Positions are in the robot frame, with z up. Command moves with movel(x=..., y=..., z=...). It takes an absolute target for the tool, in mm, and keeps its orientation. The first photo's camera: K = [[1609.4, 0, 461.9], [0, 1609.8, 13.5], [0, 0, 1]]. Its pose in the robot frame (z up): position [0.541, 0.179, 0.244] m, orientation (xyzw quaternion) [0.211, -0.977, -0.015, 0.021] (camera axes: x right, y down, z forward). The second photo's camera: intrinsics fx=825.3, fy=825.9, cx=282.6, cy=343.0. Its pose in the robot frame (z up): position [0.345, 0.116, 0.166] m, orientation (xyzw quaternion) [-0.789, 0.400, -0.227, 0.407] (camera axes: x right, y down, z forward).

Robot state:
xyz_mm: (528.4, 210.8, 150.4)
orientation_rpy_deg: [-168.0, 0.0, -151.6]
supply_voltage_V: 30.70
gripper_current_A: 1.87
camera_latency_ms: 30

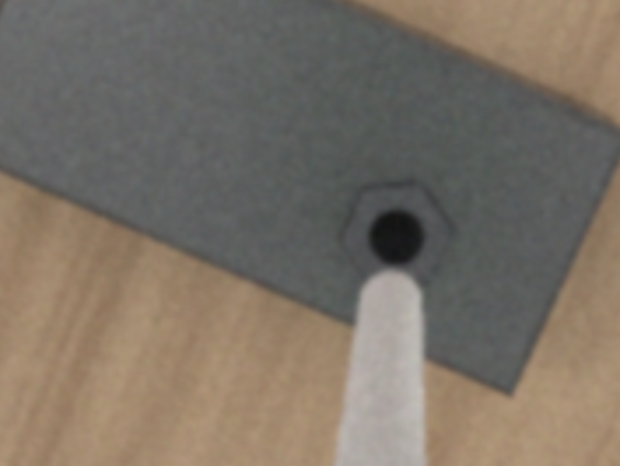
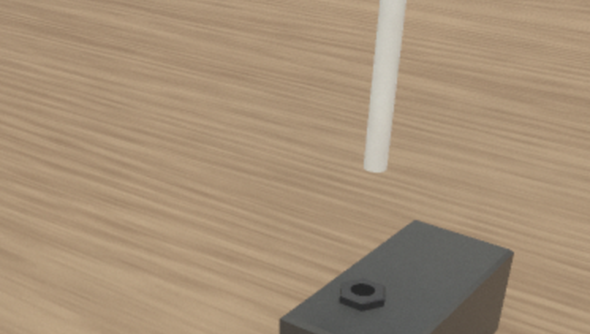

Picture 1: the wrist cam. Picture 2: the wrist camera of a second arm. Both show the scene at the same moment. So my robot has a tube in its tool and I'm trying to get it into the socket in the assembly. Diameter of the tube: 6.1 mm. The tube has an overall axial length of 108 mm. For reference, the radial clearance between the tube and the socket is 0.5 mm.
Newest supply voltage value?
30.70 V

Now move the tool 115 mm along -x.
movel(x=413.4, y=210.8, z=150.4)
